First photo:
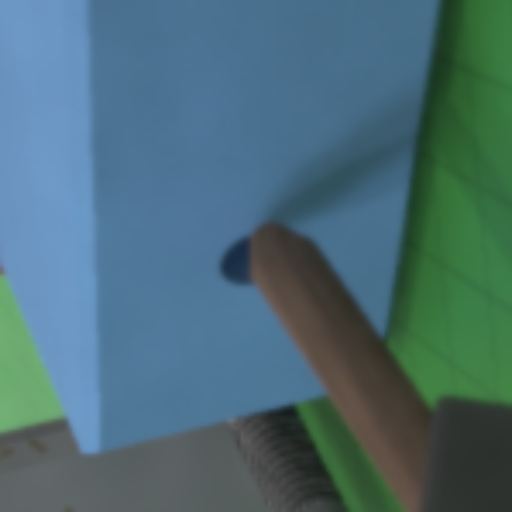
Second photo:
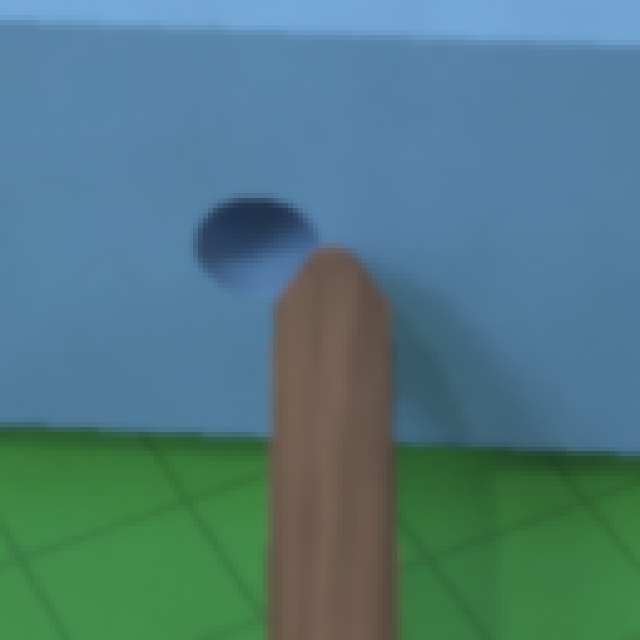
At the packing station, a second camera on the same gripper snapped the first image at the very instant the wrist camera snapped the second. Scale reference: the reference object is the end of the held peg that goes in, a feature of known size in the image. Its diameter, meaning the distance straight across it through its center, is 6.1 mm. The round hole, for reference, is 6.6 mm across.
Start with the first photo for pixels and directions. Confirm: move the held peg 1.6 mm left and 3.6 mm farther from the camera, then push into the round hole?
Not yet. Tilt the held peg's back end 5° left and 2° farther from the camera, pivoting on its leading end. Then make that move, and push it straight in.
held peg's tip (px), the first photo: (266, 234)
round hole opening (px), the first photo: (257, 258)
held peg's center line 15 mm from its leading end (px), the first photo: (348, 356)
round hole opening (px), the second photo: (258, 247)
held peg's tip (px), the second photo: (332, 266)
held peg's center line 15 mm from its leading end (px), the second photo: (332, 482)
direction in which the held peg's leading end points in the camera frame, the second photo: [0.00, -0.67, 0.74]
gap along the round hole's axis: 1.0 mm
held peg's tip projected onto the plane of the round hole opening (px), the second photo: (333, 254)
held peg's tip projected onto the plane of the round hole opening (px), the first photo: (261, 226)
